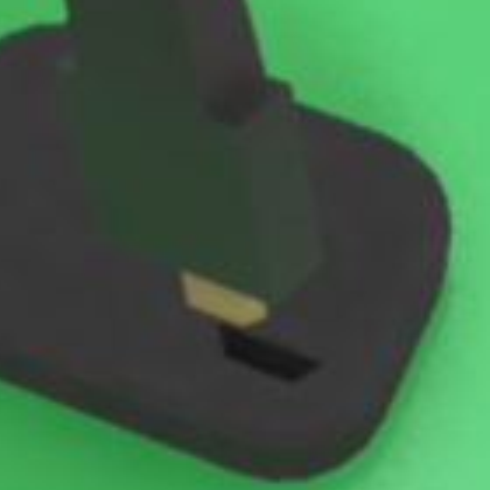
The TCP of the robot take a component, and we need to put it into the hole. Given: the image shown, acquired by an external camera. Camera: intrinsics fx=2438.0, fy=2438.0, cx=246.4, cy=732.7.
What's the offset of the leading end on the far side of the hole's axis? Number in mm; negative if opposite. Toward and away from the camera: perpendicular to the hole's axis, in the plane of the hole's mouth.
0

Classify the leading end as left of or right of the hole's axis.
left

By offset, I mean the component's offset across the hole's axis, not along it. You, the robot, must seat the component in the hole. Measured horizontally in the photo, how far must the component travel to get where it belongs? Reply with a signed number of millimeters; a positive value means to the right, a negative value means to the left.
+4 mm

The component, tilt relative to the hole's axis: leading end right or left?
right

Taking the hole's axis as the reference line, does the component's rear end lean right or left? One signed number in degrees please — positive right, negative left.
-9

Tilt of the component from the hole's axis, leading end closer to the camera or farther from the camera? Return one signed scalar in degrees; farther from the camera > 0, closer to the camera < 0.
-23

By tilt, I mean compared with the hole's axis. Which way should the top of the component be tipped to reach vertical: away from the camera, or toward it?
toward

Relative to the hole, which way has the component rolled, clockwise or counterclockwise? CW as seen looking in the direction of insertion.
clockwise

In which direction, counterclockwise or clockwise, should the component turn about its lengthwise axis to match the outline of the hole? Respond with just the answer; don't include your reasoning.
counterclockwise

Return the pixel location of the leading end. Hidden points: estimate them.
(222, 309)

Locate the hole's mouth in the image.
(265, 355)

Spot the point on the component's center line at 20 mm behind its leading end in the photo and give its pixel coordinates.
(182, 127)

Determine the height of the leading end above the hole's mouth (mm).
10

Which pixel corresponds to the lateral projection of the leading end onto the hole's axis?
(265, 305)

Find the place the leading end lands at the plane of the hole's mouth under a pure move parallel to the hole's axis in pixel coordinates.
(224, 358)

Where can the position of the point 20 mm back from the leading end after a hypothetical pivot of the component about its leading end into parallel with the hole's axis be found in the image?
(219, 195)
